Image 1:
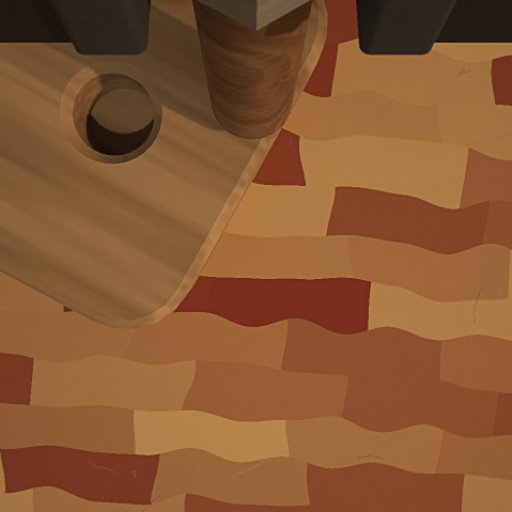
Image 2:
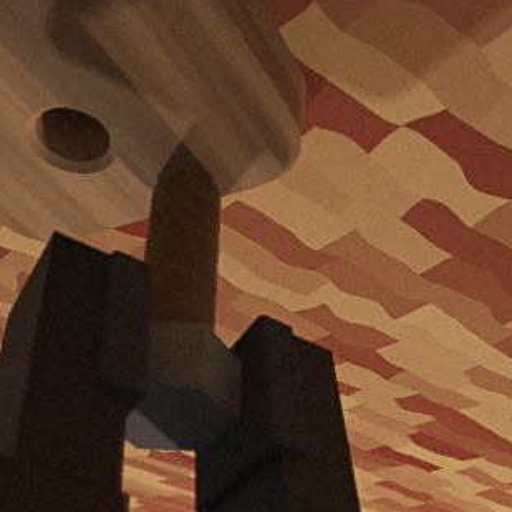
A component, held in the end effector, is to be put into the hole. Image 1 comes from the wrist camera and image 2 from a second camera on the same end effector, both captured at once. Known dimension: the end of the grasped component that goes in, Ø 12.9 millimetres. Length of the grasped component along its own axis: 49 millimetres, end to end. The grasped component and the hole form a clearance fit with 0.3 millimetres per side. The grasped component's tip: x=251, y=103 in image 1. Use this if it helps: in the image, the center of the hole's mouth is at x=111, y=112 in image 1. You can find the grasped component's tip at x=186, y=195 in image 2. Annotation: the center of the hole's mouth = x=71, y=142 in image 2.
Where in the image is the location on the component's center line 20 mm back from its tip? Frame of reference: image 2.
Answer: x=179, y=275
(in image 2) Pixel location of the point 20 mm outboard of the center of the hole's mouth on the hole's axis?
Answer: x=47, y=235
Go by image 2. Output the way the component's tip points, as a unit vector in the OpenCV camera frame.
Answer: [0.06, -0.82, 0.56]
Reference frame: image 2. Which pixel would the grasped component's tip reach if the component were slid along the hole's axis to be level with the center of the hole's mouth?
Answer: x=187, y=190
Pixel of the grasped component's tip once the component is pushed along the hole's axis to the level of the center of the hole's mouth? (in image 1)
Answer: x=251, y=105
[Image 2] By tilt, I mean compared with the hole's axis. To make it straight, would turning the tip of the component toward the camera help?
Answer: Yes
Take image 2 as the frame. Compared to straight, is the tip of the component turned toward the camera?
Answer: No
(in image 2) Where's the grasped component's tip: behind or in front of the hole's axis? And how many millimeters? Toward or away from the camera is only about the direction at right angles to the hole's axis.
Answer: 5.4 mm behind
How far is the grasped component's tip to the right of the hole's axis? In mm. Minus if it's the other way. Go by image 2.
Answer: 22.3
